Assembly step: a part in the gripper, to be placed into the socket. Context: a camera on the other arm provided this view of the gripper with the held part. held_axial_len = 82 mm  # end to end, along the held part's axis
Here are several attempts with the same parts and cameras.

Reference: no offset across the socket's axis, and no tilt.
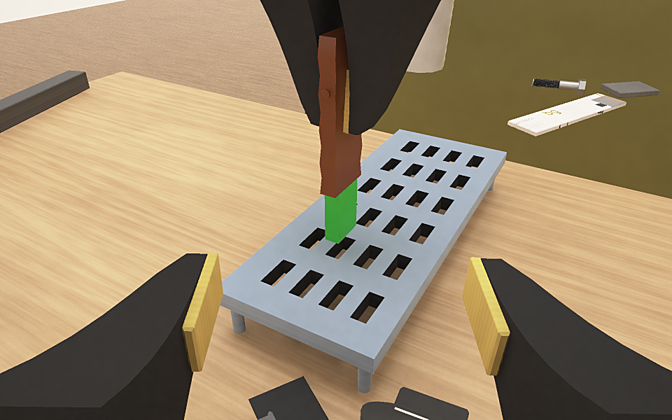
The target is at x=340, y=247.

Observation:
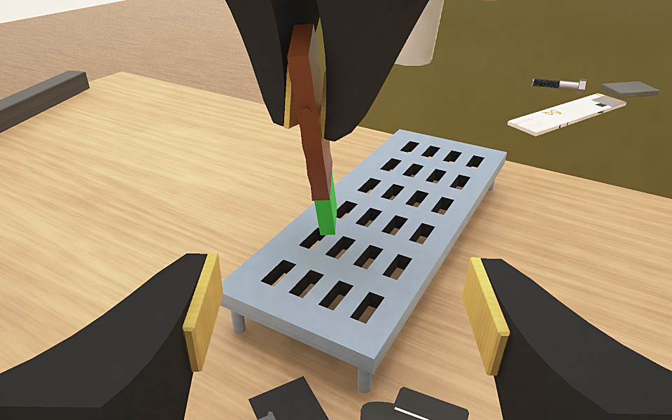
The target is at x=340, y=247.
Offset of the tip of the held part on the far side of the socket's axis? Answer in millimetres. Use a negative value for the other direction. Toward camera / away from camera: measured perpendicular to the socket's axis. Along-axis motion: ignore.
2.7
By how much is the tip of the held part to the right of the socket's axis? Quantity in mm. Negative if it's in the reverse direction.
-5.0
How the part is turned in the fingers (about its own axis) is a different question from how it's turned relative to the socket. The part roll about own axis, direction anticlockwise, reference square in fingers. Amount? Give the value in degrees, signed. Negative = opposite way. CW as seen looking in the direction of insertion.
27
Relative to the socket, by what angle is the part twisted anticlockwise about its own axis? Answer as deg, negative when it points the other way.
27
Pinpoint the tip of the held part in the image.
x=329, y=221

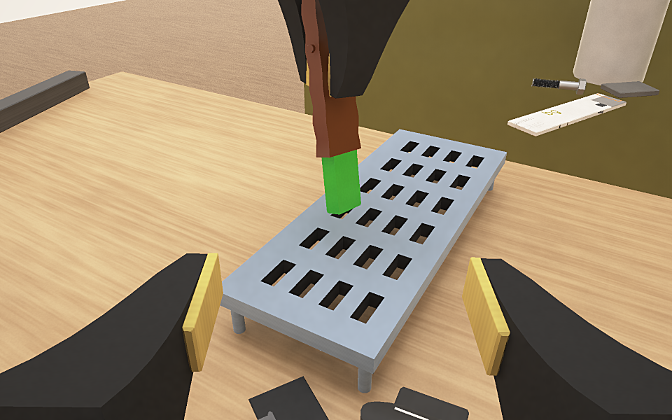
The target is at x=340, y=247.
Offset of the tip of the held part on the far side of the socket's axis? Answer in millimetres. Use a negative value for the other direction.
2.3
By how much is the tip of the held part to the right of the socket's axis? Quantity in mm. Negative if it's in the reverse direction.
1.4
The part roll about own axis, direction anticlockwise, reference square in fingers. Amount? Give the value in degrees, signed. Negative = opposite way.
22
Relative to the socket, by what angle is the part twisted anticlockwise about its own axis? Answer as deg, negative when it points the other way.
-7
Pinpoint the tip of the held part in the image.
x=344, y=209

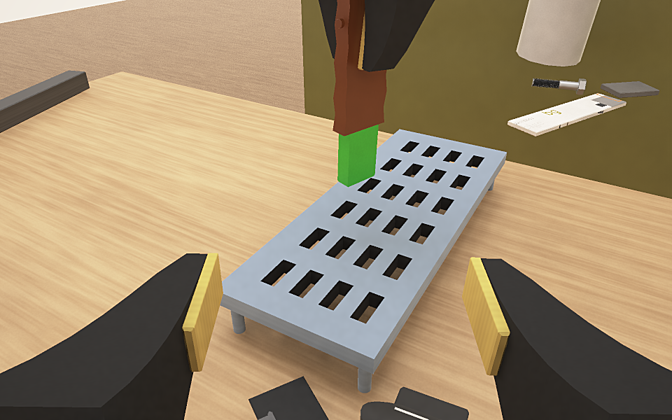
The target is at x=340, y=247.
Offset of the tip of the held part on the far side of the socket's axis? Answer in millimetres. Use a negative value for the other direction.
10.8
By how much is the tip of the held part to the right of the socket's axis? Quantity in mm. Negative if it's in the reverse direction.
6.1
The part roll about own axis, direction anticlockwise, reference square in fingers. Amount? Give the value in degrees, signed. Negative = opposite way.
0
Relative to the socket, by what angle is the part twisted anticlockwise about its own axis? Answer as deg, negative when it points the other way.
-19
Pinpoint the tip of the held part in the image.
x=356, y=178
